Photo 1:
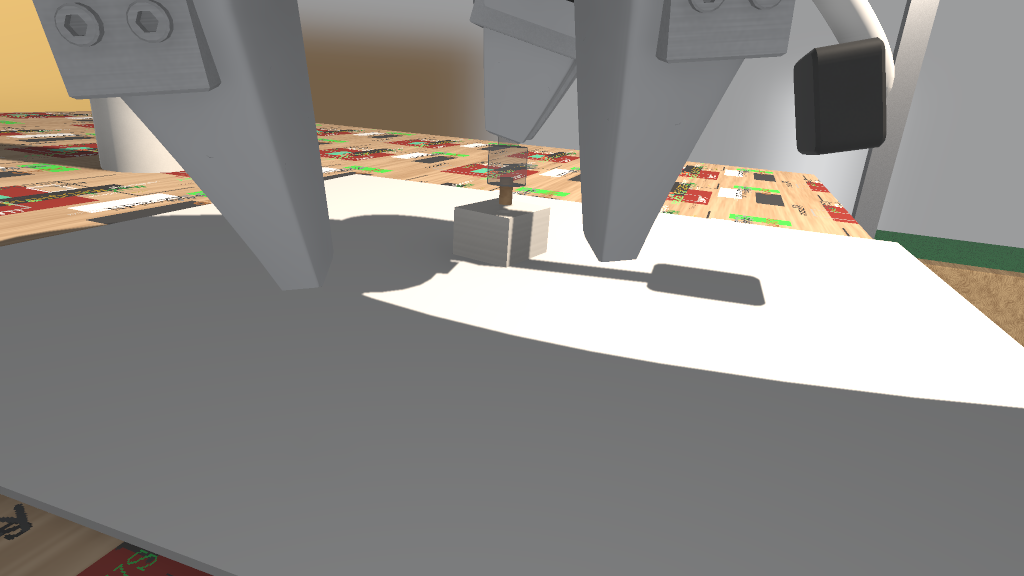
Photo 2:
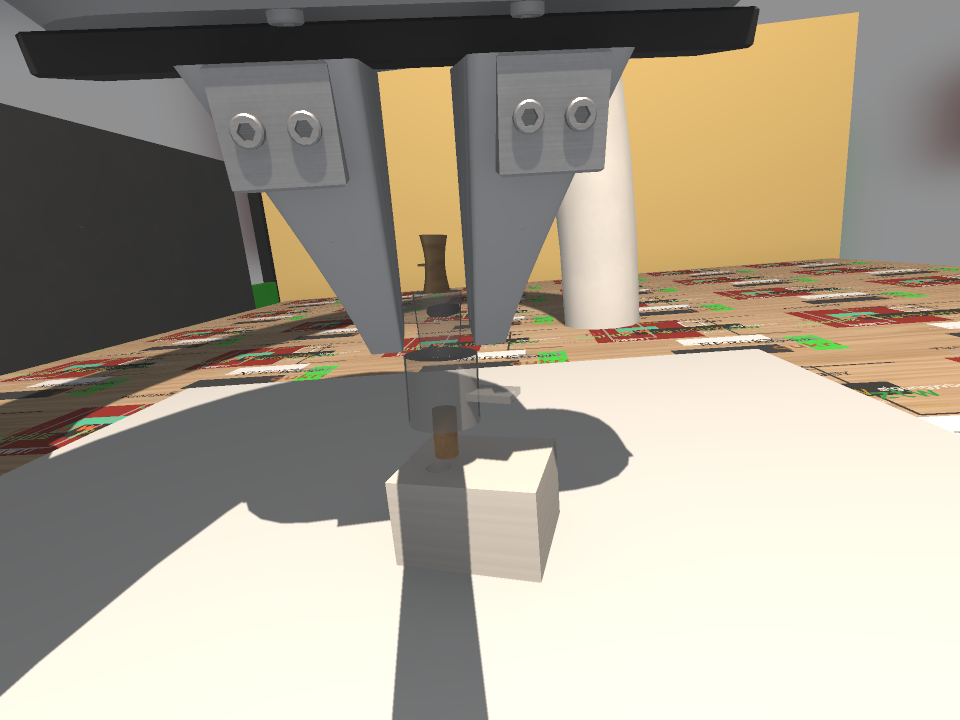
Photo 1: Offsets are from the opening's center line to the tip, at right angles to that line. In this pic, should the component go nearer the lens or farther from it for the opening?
Nearer

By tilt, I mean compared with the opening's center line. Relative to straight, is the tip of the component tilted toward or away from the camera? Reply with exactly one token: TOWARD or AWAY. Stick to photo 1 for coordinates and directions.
TOWARD

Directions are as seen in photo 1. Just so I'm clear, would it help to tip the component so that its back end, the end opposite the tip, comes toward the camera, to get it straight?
Yes
